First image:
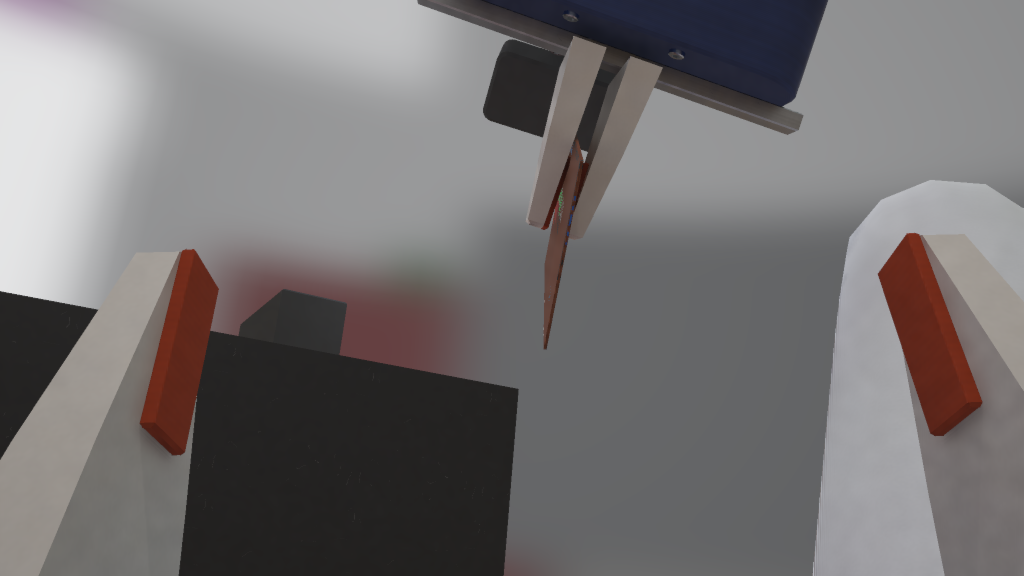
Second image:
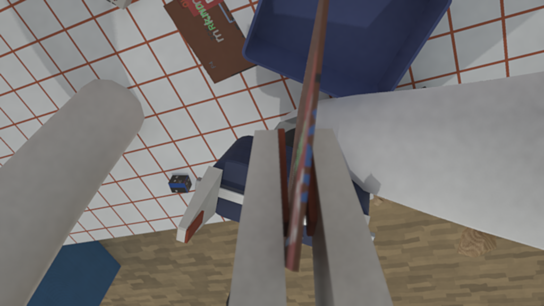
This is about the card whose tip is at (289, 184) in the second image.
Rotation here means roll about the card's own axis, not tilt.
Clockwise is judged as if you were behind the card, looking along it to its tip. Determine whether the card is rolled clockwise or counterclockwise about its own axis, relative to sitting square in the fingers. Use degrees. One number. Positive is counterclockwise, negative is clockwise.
-9
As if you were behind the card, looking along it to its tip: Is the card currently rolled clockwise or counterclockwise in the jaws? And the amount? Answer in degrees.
Clockwise, 9°
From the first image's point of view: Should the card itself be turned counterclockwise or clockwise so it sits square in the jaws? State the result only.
Clockwise
